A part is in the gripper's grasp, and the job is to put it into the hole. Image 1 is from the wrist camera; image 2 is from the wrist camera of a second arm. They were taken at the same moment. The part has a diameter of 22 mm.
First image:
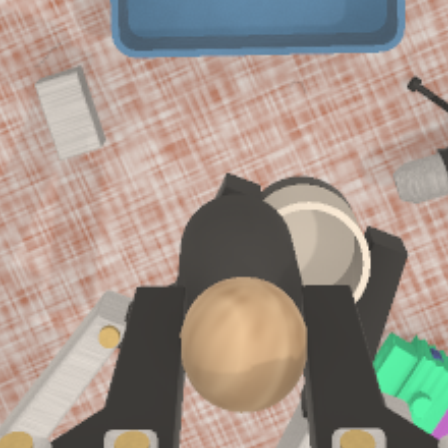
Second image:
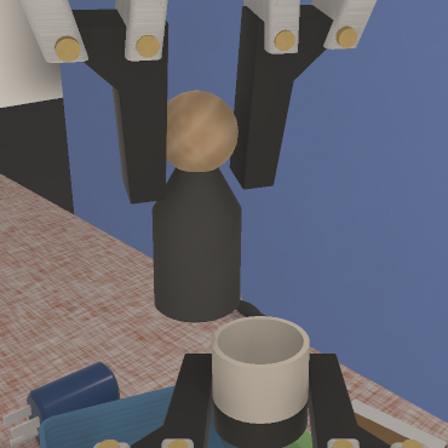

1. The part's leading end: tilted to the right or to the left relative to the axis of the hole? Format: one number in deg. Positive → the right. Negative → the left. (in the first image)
-1

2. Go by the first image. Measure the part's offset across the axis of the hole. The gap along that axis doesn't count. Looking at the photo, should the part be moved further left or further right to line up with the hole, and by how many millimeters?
Further right, 13.9 mm

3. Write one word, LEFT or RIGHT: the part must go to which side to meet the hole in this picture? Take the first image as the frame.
RIGHT

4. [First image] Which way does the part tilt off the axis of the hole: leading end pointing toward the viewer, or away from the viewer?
toward

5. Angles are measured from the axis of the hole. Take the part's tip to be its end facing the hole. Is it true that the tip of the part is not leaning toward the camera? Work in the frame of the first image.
No

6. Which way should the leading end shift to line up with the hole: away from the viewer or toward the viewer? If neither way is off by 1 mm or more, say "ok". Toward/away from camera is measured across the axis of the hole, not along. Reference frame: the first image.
away

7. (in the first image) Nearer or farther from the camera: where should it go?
farther
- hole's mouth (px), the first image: (308, 263)
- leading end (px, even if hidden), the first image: (236, 248)
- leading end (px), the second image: (197, 301)
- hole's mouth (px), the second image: (260, 340)
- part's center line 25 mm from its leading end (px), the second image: (197, 210)
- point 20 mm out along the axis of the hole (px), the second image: (260, 269)
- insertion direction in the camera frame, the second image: [0.00, 0.97, 0.25]
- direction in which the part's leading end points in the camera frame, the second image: [-0.02, 0.96, 0.27]
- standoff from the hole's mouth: 10.8 mm
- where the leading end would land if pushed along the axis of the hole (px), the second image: (198, 338)
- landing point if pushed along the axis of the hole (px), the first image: (235, 233)

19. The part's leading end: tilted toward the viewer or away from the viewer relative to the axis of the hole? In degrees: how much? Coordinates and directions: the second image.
1° away

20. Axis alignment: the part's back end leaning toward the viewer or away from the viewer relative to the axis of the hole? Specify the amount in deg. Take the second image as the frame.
1° toward
